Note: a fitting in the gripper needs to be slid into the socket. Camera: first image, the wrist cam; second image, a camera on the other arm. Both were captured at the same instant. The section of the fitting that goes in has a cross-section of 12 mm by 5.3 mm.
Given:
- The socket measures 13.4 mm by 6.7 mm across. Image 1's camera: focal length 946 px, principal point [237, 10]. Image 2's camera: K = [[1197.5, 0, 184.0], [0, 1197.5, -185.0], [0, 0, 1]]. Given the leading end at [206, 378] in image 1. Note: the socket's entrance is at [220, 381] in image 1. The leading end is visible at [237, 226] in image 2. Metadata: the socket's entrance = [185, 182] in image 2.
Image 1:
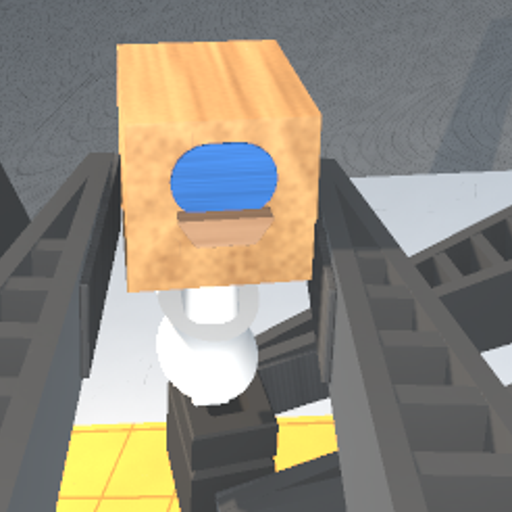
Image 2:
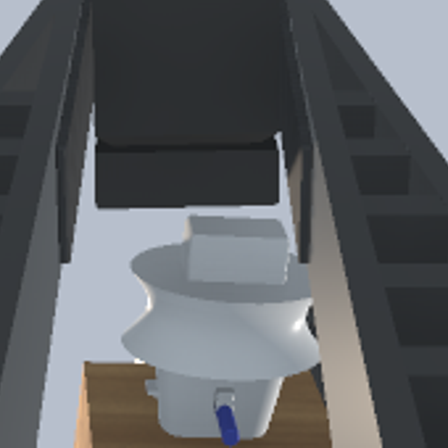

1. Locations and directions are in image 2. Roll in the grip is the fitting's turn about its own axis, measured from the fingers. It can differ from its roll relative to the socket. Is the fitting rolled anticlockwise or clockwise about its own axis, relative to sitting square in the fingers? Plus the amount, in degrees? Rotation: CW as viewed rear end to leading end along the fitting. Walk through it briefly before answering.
Across its leading end, its midline runs from [190, 224] to [284, 229]
Square in the fingers, that would run from [192, 227] to [282, 226]
So it's rolled about 8° anticlockwise
So: 8° anticlockwise

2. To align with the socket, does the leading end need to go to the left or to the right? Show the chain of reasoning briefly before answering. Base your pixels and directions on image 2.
Leading end at [237, 226], socket at [185, 182]
Gap along the axis ≈ 7.5 mm
Pushed straight in, it lands at [237, 167]
Its miss has a component of 52.9 px to the right
Scale that way ≈ 8.54 px/mm
Offset = 52.9 / 8.54 = 6.2 mm
So: left

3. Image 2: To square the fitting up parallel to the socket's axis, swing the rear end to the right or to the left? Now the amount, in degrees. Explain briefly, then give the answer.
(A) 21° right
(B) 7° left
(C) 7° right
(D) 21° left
Leading end at [237, 226]
20 mm back along its center line: [217, 382]
If it were straight, that would be at [237, 382]
The difference has a component of 20.3 px to the left
At about 8.22 px/mm, that's 20.3 / 8.22 = 2.5 mm
Its rear end leans asin(2.5 / 20) = 7° that way, so its leading end points to the right
So: C

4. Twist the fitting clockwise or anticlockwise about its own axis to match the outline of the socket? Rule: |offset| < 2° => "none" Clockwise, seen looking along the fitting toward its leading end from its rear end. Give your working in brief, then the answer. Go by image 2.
Across its leading end, its midline runs from [190, 224] to [284, 229]
Matched to the socket, that would run from [190, 222] to [285, 231]
So it's rolled about 6° clockwise
So: anticlockwise

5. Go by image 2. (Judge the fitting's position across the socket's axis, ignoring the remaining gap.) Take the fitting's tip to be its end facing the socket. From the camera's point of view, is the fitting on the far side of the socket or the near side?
The far side

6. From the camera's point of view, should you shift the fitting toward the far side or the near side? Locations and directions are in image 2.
The near side

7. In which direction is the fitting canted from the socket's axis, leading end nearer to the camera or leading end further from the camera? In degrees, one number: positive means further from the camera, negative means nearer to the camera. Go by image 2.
1

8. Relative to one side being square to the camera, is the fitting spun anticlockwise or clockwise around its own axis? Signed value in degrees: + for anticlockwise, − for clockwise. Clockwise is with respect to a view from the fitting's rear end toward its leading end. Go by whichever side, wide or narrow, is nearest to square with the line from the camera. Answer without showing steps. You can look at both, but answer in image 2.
-14
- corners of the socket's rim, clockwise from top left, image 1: [191, 354], [230, 348], [251, 410], [209, 417]
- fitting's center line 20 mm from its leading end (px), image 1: [207, 258]
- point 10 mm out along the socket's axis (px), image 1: [222, 331]
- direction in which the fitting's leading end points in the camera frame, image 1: [-0.02, 0.96, 0.27]
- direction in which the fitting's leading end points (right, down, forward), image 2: [0.12, -0.99, -0.11]
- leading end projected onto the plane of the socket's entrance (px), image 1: [205, 416]
